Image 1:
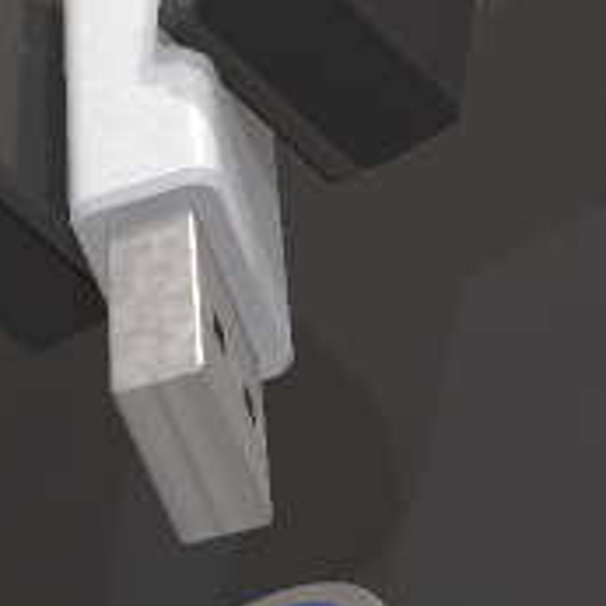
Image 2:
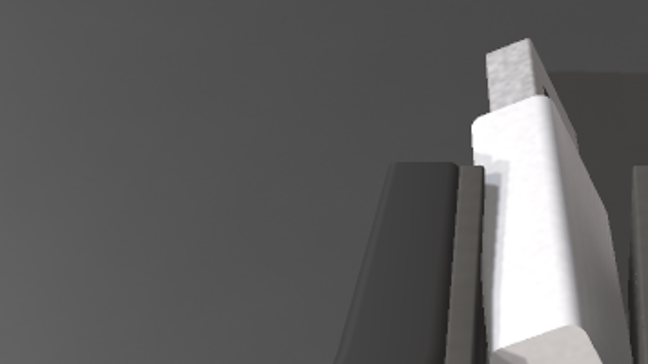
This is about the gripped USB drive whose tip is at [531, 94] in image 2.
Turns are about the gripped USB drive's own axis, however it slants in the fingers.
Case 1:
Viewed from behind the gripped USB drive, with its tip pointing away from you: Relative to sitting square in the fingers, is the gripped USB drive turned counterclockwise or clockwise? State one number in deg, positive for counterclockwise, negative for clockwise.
22
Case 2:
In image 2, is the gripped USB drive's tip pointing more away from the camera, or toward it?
away
